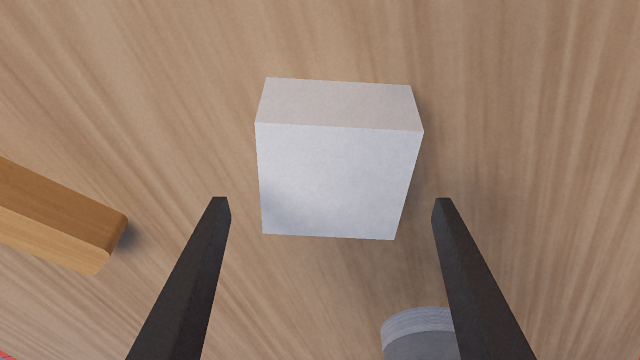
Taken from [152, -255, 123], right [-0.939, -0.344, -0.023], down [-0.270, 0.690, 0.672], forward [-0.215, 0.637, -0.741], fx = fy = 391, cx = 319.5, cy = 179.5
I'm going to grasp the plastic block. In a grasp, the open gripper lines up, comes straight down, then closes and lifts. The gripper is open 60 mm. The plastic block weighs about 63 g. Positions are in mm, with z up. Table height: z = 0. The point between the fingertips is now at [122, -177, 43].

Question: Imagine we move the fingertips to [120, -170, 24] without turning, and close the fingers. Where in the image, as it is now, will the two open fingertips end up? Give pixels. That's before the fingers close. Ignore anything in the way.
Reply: [243, 180] and [418, 181]

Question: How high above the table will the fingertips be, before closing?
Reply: 24 mm

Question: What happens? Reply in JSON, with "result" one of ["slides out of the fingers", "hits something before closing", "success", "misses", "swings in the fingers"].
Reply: {"result": "success"}

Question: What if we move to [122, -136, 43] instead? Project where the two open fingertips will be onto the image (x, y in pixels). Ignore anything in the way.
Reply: [207, 279] and [373, 281]

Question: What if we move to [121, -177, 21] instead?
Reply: [246, 160] and [424, 160]

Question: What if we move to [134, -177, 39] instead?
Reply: [193, 187] and [395, 188]

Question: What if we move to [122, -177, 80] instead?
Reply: [197, 324] and [465, 328]

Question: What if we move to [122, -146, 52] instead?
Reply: [205, 286] and [387, 288]

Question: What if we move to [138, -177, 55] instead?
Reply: [162, 223] and [389, 225]

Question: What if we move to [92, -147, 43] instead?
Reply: [295, 281] and [462, 283]
